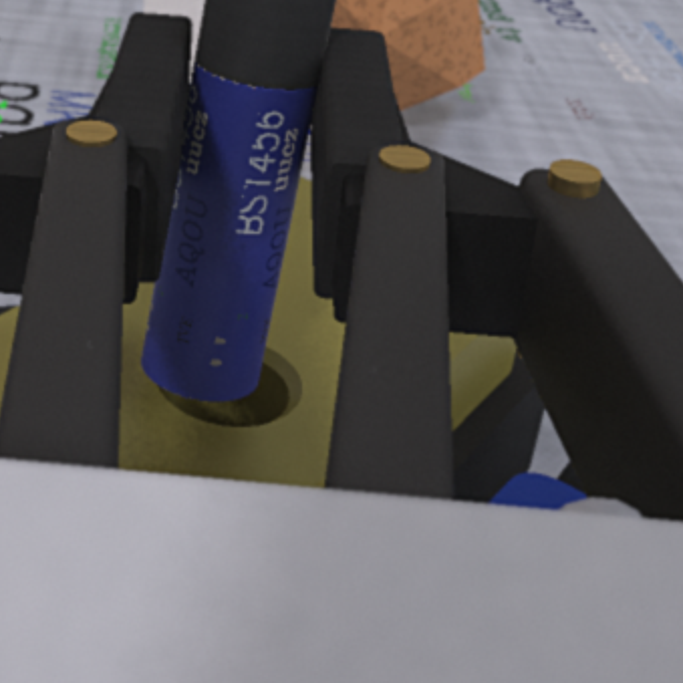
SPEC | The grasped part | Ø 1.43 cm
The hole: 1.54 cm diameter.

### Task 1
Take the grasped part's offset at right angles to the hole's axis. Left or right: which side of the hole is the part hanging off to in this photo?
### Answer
left

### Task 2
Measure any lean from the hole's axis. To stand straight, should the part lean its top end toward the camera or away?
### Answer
toward

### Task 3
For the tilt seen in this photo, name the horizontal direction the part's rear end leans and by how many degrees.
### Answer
Right, 3°

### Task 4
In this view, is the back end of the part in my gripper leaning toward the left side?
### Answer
No

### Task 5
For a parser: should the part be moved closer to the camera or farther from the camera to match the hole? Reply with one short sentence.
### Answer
It should be moved farther from the camera.
